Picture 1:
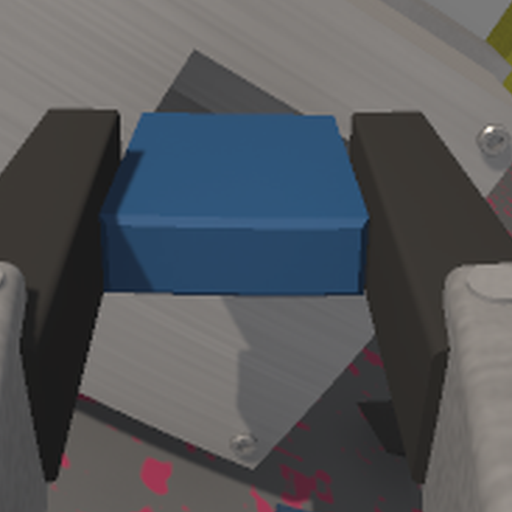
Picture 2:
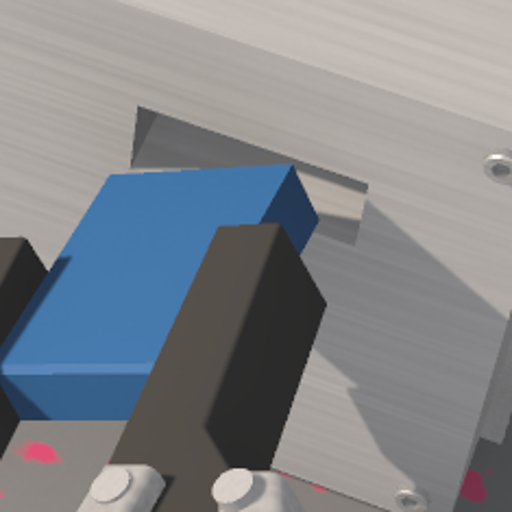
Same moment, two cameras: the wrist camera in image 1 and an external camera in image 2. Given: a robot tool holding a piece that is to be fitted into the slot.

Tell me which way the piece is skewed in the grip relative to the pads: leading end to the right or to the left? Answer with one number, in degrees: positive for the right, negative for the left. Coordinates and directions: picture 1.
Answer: 1
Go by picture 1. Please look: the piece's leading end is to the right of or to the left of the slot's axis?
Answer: Left
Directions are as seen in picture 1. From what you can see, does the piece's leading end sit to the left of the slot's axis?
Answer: Yes
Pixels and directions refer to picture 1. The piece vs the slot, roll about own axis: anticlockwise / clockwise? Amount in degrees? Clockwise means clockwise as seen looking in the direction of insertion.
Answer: Anticlockwise, 32 deg
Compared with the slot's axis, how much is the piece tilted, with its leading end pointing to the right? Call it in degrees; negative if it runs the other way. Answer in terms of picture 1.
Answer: 1
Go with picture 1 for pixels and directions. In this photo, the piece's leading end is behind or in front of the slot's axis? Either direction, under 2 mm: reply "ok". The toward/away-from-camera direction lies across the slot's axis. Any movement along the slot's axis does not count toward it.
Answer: ok
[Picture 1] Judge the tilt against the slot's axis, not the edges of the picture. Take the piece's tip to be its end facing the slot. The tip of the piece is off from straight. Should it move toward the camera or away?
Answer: toward
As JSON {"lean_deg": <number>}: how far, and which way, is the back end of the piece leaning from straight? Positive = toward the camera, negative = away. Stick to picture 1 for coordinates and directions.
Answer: {"lean_deg": 5}
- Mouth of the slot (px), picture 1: [261, 136]
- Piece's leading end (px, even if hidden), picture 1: [237, 142]
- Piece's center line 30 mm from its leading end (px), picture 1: [234, 234]
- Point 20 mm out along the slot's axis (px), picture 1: [266, 199]
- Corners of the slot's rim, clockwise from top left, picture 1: [194, 48], [369, 152], [322, 215], [150, 117]
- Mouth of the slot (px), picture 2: [246, 176]
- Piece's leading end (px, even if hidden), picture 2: [215, 192]
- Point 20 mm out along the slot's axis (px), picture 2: [191, 293]
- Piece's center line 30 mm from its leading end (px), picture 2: [117, 359]
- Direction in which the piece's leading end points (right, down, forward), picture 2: [0.42, -0.61, 0.67]
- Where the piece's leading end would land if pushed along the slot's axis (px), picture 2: [222, 176]
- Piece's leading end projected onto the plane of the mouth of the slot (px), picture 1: [237, 134]
